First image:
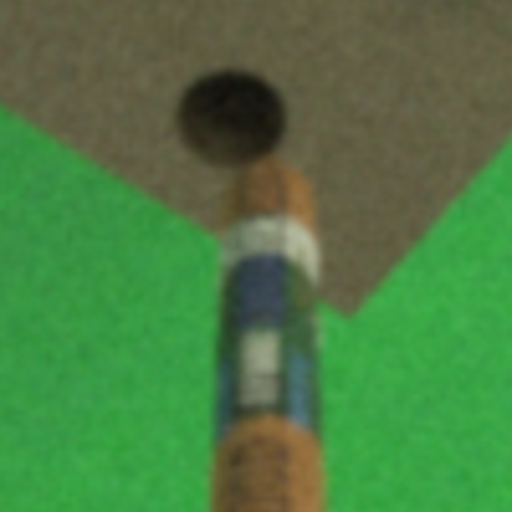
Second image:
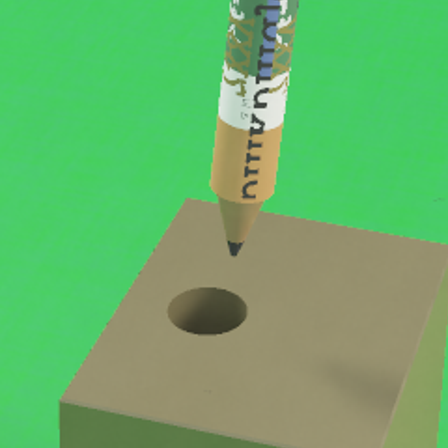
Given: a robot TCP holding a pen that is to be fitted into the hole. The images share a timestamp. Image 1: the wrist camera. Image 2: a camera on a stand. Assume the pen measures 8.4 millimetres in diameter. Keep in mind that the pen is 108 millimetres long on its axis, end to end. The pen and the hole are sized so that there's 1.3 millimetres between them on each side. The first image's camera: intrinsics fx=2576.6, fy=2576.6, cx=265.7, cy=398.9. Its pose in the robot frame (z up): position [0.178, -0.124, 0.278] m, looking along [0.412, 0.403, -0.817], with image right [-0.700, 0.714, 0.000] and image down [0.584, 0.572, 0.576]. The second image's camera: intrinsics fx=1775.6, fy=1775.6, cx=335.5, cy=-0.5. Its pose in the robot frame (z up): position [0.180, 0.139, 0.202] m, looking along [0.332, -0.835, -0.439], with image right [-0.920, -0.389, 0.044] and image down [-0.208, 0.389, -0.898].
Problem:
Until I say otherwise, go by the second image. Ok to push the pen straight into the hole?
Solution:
Not yet. Tilt the pen's back end 5 degrees left, pivoting on its leading end. Shift the pen 3.4 mm left and 2.6 mm to the far side. Then guide it straight in.
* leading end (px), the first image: (268, 155)
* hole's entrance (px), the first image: (231, 119)
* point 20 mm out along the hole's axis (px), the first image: (229, 226)
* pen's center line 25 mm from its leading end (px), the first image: (268, 277)
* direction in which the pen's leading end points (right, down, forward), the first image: [0.00, -0.50, 0.87]
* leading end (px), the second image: (233, 254)
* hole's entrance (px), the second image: (207, 310)
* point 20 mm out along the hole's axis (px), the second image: (209, 186)
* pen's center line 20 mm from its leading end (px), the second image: (249, 122)
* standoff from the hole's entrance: 11.0 mm
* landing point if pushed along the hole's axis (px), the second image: (232, 322)
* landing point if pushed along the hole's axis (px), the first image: (268, 98)
